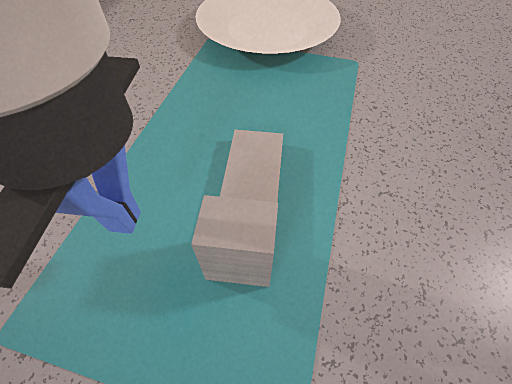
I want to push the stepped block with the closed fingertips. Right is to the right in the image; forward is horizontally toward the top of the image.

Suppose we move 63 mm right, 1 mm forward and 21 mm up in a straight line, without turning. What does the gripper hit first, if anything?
Nothing
